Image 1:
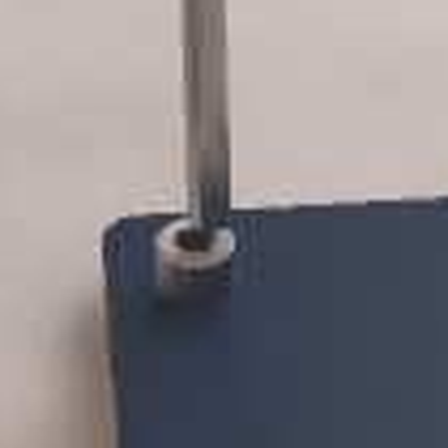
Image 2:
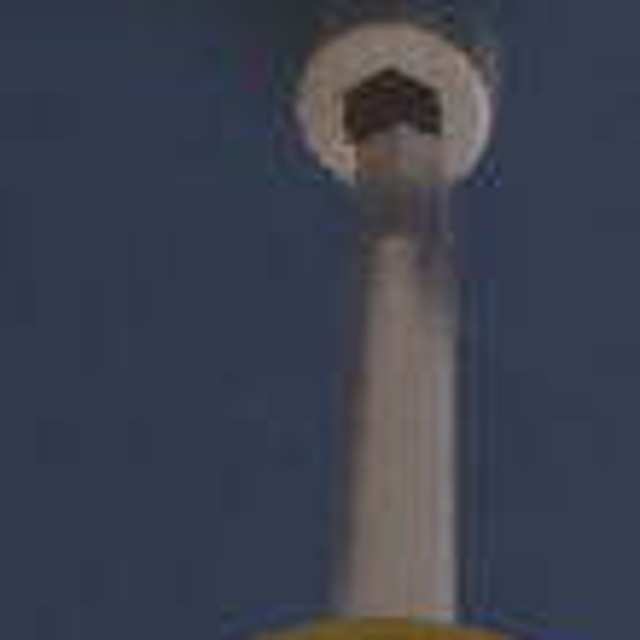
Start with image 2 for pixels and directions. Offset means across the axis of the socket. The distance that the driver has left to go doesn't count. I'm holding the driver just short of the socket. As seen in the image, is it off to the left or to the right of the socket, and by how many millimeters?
To the right, 1 mm
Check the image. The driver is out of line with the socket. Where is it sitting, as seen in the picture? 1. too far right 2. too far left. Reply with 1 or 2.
1
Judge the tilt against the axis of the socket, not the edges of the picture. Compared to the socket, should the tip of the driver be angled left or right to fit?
Right.
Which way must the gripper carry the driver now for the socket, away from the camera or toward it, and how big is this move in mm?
Toward the camera, 1 mm.
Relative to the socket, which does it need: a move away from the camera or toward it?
toward
